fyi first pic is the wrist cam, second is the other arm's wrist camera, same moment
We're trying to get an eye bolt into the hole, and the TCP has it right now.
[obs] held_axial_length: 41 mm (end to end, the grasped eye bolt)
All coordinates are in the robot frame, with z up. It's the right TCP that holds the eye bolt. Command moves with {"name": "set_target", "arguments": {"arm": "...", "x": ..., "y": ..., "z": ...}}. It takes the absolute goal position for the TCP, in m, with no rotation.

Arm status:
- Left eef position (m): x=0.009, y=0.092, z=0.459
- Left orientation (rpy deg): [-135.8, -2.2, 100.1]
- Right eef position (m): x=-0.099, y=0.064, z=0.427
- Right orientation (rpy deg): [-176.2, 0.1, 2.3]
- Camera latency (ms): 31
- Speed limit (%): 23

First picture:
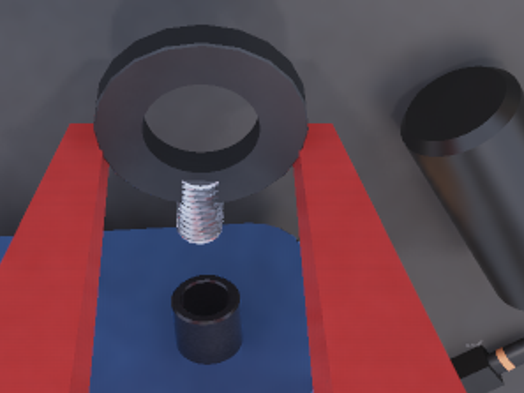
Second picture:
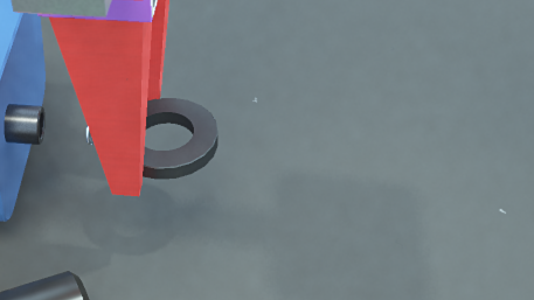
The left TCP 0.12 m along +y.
{"name": "set_target", "arguments": {"arm": "left", "x": 0.009, "y": 0.212, "z": 0.459}}
